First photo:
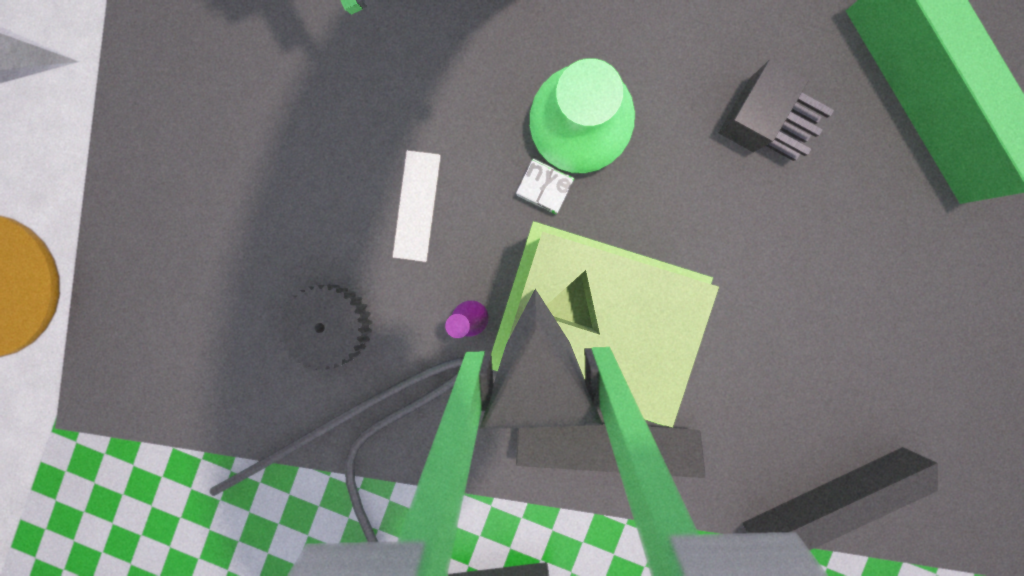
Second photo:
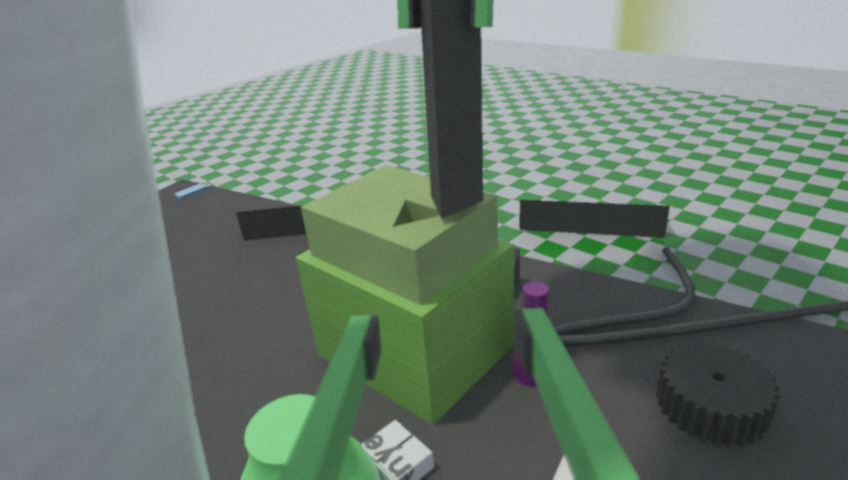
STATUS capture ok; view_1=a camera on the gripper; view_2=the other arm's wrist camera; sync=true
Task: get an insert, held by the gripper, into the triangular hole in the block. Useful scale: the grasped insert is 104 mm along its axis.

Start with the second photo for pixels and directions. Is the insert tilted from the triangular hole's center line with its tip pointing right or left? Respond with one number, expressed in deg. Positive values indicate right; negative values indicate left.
-1

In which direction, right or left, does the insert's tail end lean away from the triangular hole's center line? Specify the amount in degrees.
1° right

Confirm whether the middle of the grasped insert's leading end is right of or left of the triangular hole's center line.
right

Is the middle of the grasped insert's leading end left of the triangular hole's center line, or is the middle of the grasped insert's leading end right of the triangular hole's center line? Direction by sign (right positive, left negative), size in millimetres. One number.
+17.0

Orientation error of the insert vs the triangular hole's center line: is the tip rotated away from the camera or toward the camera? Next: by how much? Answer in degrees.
3° toward

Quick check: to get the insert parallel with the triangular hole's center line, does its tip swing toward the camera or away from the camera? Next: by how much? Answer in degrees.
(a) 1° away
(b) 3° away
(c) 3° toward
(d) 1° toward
b

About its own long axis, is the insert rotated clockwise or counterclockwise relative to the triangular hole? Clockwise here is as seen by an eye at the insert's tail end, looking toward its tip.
counterclockwise

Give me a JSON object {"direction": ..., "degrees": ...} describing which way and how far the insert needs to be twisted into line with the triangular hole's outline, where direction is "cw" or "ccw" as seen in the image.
{"direction": "cw", "degrees": 20}

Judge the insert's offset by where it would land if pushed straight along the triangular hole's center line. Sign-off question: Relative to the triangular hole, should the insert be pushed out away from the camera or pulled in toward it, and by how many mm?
In toward the camera, 0.6 mm

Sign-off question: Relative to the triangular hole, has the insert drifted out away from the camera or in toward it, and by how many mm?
Out away from the camera, 0.6 mm

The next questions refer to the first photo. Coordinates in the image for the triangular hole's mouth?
(574, 306)

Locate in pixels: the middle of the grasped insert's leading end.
(537, 324)

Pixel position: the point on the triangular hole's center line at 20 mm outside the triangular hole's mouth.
(578, 309)

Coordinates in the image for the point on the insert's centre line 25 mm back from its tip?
(537, 334)

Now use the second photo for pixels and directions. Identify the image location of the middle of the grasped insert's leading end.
(451, 206)

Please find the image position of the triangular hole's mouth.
(415, 213)

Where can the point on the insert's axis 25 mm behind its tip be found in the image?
(449, 155)

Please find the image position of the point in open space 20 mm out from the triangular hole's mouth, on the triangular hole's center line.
(411, 173)

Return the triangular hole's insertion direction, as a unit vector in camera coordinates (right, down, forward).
[0.08, 0.86, 0.51]

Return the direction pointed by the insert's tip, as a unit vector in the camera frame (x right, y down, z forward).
[0.06, 0.88, 0.47]

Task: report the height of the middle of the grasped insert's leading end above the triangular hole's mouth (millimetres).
1.6

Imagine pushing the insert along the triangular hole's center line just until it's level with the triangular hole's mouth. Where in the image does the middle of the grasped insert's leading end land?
(451, 209)

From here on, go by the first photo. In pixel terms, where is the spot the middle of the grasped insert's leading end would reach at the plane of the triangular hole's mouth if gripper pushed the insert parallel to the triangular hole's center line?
(536, 324)

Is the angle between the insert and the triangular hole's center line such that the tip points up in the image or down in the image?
up
